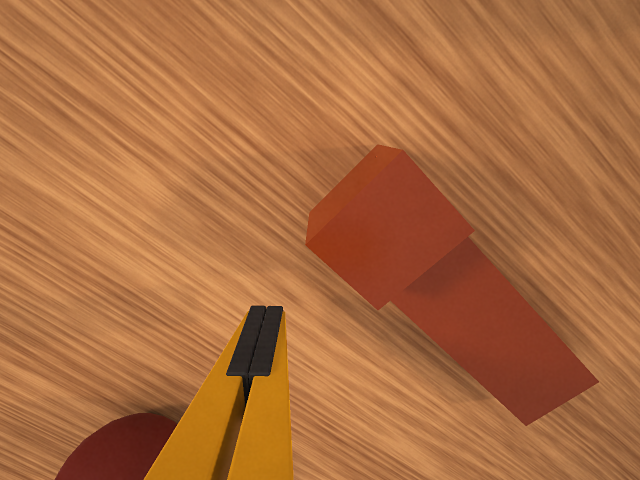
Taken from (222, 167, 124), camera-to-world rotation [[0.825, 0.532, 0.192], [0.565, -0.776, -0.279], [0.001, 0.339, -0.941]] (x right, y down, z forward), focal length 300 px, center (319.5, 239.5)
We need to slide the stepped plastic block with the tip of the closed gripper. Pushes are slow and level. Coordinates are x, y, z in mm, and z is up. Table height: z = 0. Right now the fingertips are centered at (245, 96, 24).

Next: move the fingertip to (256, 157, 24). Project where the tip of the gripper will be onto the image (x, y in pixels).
(385, 217)

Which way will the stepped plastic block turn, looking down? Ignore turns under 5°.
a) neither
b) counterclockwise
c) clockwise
c
